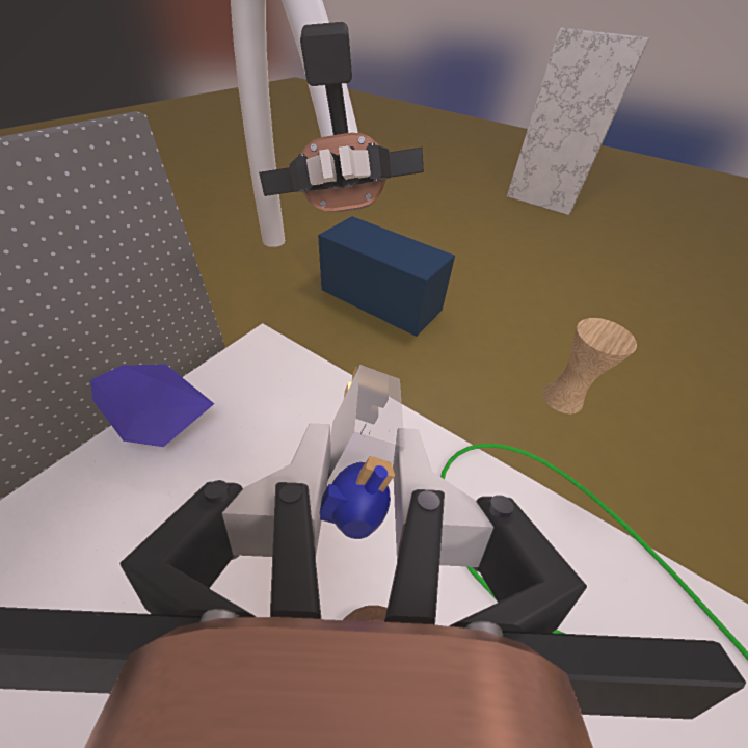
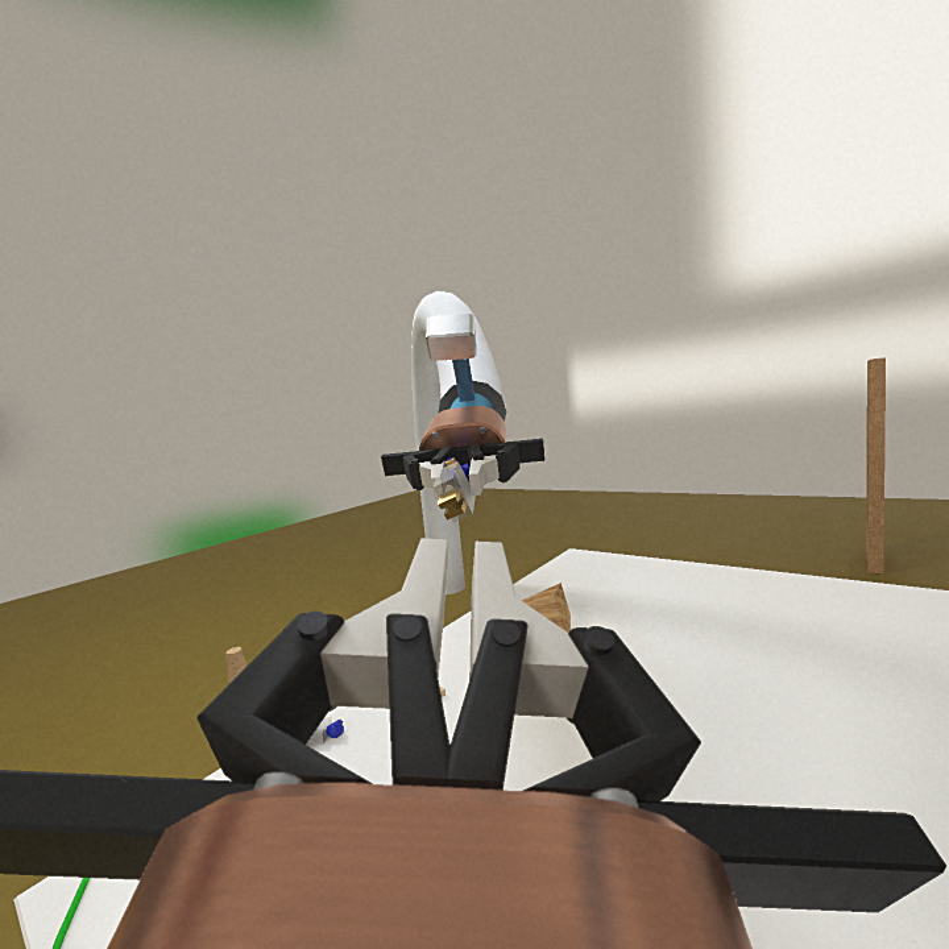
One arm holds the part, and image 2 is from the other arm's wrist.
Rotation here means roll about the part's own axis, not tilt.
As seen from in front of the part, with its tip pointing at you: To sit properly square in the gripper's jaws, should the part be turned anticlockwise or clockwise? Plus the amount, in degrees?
clockwise, 20°

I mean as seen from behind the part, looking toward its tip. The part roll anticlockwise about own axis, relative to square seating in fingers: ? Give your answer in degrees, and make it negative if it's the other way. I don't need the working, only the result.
-20

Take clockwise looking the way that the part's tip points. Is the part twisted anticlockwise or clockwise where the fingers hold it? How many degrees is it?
clockwise, 20°
